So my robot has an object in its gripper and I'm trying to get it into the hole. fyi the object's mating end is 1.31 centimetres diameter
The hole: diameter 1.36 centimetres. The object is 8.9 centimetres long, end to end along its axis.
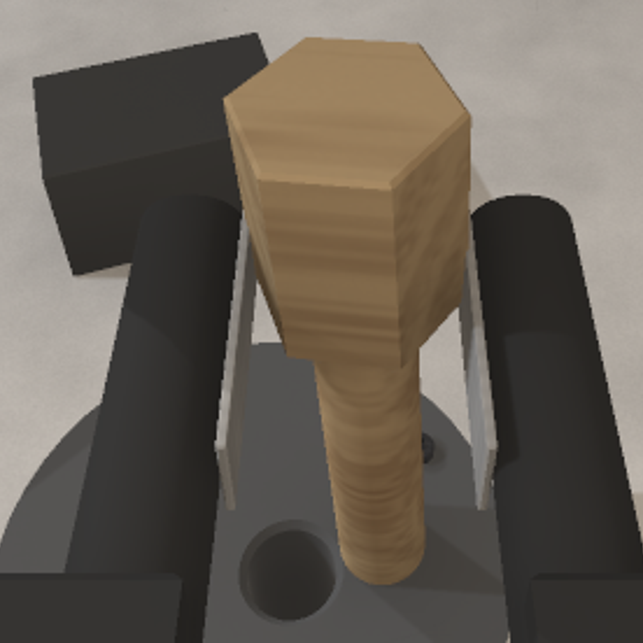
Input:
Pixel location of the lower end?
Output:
(382, 541)
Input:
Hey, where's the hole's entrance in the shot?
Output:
(291, 570)
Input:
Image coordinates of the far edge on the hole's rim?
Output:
(289, 526)
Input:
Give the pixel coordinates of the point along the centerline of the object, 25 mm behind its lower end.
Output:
(374, 453)
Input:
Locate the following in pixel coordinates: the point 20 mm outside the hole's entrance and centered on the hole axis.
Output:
(281, 503)
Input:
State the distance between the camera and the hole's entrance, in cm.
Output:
17.0 cm
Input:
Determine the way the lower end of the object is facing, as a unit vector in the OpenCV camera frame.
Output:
[0.06, 0.77, 0.64]
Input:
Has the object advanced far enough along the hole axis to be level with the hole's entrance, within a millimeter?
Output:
yes
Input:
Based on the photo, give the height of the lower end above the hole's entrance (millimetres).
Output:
0.3
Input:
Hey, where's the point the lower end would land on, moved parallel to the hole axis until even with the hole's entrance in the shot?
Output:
(382, 542)
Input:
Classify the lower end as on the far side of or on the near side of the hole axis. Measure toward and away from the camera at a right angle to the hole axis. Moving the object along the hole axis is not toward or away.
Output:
far side
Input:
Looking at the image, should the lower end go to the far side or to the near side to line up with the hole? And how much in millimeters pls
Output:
2.7 mm to the near side
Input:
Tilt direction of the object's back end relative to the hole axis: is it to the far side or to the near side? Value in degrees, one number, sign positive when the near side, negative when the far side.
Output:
-0.3
